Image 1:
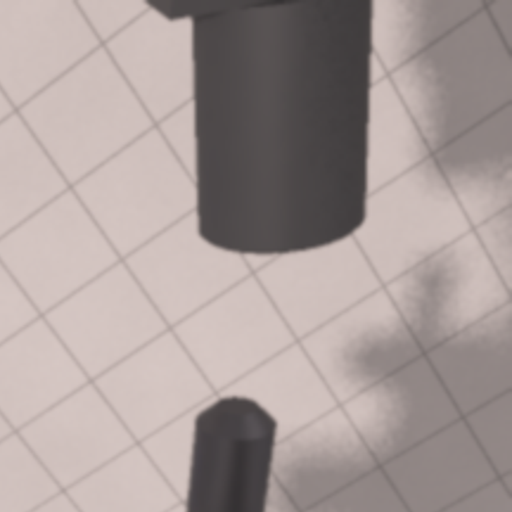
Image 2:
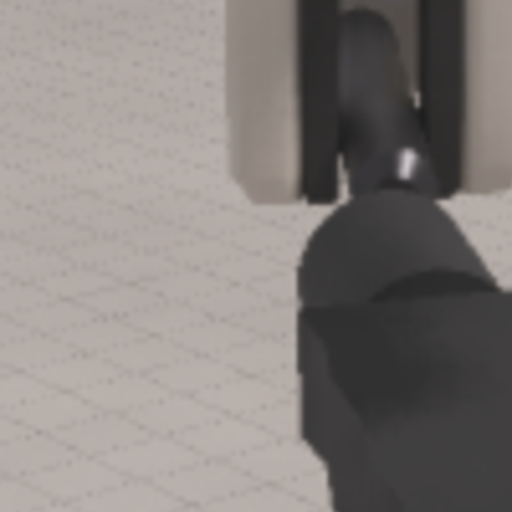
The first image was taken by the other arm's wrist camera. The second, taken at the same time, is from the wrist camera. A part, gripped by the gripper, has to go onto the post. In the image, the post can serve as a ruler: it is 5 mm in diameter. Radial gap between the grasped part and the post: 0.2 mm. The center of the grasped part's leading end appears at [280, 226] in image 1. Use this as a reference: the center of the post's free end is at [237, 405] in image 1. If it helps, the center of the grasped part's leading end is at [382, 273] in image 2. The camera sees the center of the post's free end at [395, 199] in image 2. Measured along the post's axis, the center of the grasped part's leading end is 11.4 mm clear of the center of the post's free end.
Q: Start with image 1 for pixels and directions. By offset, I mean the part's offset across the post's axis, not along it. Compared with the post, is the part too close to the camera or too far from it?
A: Too far

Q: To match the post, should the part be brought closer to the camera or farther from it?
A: Closer

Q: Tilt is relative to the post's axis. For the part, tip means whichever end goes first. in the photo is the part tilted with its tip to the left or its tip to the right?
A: right

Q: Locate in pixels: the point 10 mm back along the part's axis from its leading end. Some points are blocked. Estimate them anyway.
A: [280, 55]

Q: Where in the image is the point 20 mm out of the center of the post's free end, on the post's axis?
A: [276, 82]

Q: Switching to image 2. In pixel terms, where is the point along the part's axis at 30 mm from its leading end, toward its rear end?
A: [503, 483]

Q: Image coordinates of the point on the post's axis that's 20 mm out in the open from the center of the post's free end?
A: [421, 312]

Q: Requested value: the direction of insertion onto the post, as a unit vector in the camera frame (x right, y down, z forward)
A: [0.07, -0.51, 0.86]

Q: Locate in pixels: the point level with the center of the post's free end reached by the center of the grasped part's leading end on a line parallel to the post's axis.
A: [369, 211]

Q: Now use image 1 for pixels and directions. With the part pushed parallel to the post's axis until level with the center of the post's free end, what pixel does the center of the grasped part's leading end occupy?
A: [257, 399]
